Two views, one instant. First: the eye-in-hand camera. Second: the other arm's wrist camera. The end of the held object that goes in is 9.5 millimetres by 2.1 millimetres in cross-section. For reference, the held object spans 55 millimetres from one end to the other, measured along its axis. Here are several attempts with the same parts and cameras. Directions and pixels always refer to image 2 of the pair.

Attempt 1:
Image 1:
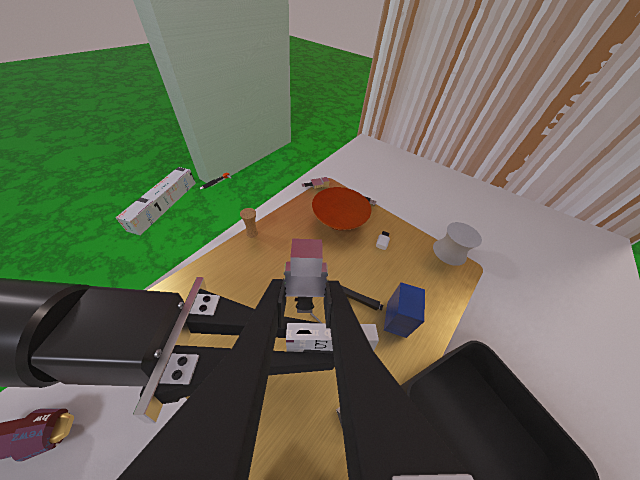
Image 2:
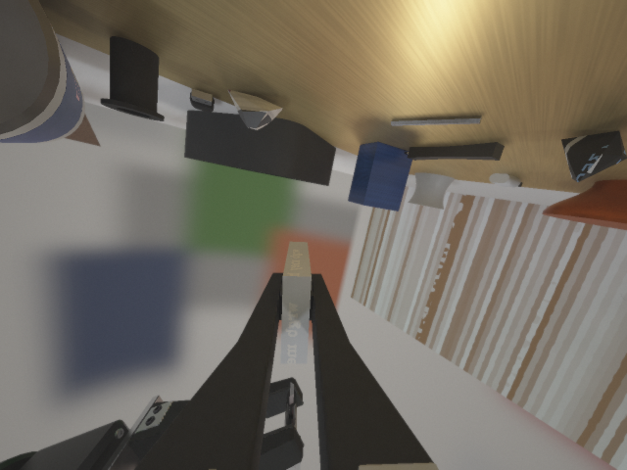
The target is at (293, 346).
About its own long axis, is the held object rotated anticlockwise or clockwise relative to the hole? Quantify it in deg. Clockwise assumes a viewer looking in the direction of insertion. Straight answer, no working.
0.0°
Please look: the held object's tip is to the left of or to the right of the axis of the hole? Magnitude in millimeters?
0 mm
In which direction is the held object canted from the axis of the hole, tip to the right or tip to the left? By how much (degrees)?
0.0°
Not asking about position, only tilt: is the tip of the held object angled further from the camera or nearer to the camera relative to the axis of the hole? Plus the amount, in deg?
0.0°
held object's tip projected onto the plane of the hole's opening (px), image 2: (293, 346)
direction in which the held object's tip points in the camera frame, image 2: [0.05, -0.98, -0.21]

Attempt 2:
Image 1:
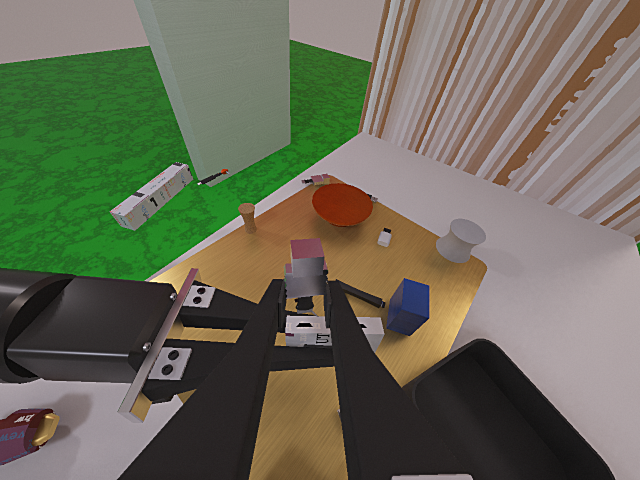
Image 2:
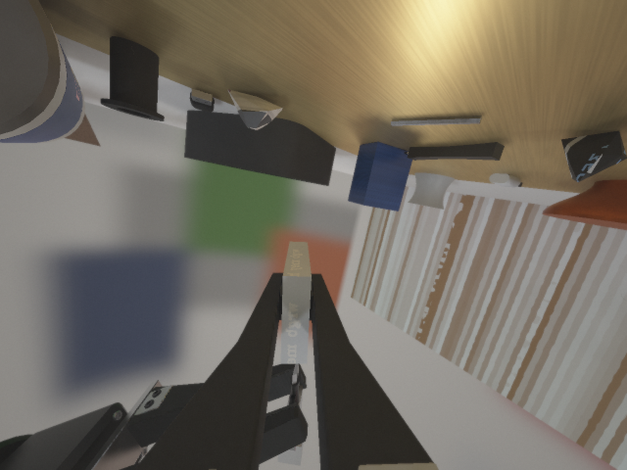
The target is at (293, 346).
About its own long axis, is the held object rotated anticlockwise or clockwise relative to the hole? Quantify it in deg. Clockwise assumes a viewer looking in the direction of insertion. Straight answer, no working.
8.9° anticlockwise
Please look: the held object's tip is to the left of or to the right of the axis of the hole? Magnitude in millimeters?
2 mm right
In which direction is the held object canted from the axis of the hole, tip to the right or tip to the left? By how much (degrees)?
0.7° right
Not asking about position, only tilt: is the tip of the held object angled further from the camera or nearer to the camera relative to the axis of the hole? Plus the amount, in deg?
0.3° further
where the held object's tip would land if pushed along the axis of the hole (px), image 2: (297, 347)
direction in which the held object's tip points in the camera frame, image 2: [0.07, -0.98, -0.21]

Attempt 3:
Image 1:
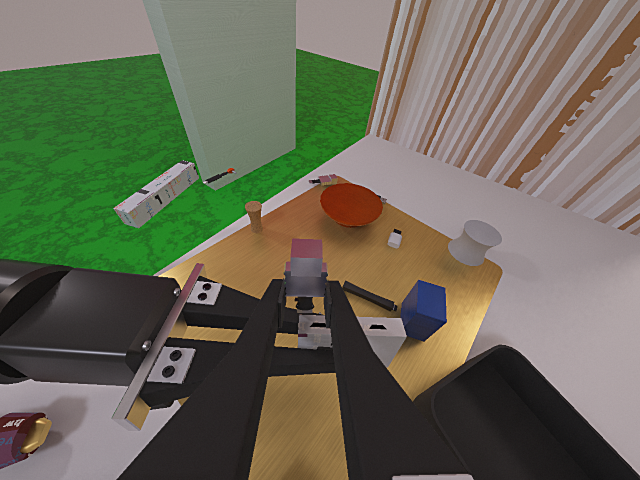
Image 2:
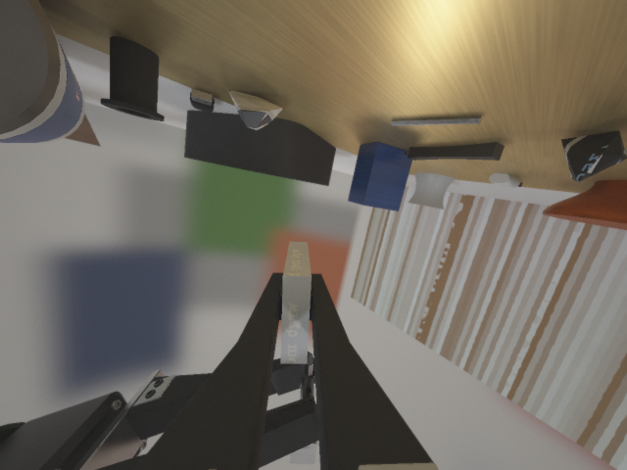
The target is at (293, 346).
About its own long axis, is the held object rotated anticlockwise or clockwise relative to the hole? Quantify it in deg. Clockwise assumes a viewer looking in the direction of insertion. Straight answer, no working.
1.0° anticlockwise
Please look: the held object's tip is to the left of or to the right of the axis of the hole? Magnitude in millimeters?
9 mm right
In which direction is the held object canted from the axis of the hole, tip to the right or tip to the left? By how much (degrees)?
2.0° right
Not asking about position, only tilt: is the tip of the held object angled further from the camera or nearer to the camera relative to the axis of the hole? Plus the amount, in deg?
0.5° further
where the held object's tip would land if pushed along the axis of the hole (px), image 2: (311, 359)
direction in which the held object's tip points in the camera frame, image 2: [0.09, -0.98, -0.20]

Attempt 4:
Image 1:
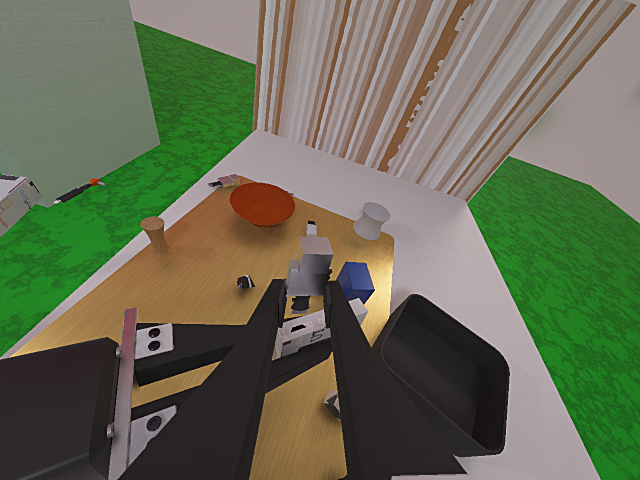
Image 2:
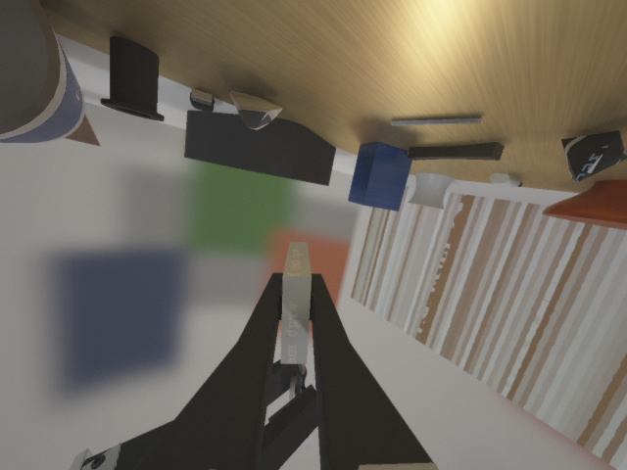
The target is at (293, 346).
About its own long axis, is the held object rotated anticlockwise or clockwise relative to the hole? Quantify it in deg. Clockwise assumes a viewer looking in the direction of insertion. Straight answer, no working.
15.4° clockwise
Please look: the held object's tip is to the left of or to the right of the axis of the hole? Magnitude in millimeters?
5 mm right
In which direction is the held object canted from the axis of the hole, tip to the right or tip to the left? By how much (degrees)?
0.5° right
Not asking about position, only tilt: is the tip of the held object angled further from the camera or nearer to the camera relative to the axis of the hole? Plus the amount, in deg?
1.2° nearer
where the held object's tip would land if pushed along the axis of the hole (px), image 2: (302, 345)
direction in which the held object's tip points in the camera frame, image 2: [0.06, -0.97, -0.23]
